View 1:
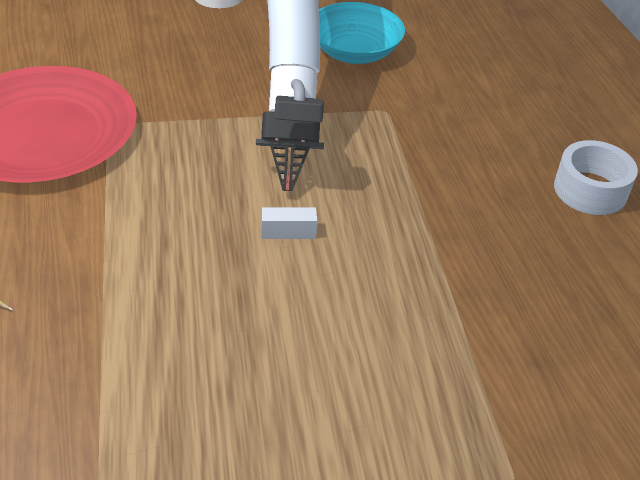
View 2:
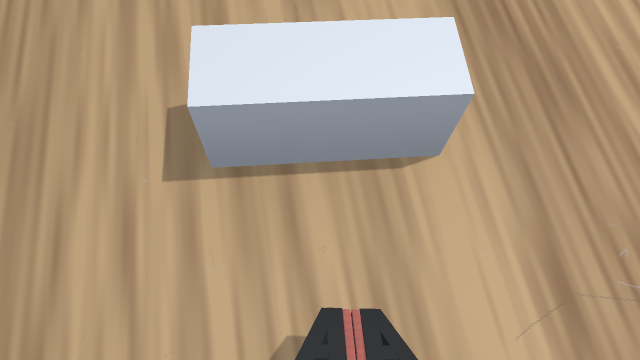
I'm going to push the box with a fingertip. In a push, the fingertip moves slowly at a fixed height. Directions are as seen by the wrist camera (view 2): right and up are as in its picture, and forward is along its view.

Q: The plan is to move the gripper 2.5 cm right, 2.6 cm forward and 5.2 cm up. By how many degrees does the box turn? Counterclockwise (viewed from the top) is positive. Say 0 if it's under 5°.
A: 15

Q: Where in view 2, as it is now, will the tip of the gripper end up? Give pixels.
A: (434, 99)

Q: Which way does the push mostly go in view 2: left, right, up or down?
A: up

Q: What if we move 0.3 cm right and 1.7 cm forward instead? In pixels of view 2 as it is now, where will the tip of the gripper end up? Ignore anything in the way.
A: (359, 298)
